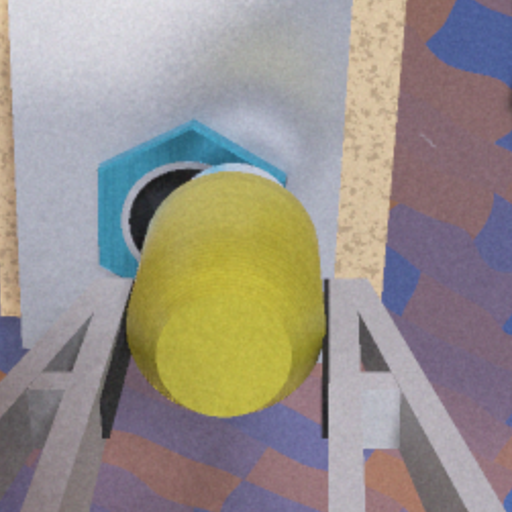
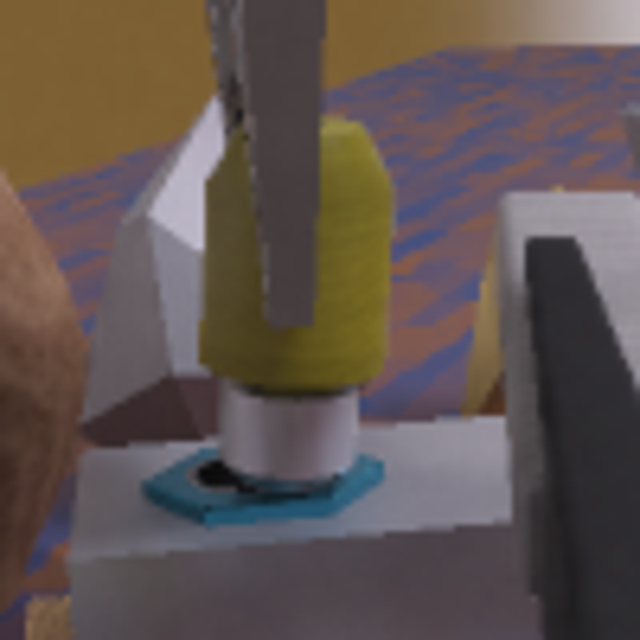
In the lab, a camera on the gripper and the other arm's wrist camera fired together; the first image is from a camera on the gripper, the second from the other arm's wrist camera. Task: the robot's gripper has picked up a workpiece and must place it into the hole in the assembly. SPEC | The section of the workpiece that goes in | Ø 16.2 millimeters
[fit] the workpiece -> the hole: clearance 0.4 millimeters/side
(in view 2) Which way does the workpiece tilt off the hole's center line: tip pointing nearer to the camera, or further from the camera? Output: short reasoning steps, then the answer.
If it were straight, the workpiece would be seen about 74° from end-on
It's seen about 72° from end-on
Its tail end leans 74 - 72 = 2° nearer to the camera, so its tip points further from the camera
Answer: further

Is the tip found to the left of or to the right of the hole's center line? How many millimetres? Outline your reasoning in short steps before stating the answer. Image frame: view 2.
Tip at (286, 476), hole at (263, 470)
Gap along the axis ≈ 0.8 mm
Pushed straight in, it lands at (286, 483)
Its miss has a component of 21.9 px to the right
Scale that way ≈ 8.35 px/mm
Offset = 21.9 / 8.35 = 2.6 mm
Answer: right, 2.6 mm

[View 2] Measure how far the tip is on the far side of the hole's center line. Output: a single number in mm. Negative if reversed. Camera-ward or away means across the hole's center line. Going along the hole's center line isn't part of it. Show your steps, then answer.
View 2: tip at (286, 476), hole at (263, 470)
View 1: tip at (235, 213), hole at (190, 224)
Let g be the gap along the axis, d the offset away from view 2's camera, and s the offset to the right in view 2
s ≈ 2.6 mm
In view 2 it looks -0.9 mm out along the axis: 0.96 g + 0.28 d = -0.9
In view 1 it looks 5.6 mm across the axis (right is positive): -0.99 d - 0.14 s = 5.6
Solving: g = 0.8 mm, d = -6.0 mm
Answer: -6.0
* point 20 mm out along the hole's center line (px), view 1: (174, 298)
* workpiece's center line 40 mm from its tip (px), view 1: (224, 347)
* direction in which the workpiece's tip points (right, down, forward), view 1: [-0.04, -0.30, 0.95]
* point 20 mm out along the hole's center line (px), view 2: (254, 308)
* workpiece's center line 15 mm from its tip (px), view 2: (292, 353)
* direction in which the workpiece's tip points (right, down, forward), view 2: [-0.05, 0.99, 0.10]
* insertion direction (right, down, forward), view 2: [0.06, 1.00, 0.07]
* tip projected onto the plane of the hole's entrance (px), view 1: (235, 211)

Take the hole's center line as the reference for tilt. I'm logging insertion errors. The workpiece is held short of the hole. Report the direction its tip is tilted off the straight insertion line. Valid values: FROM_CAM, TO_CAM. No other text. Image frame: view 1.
FROM_CAM
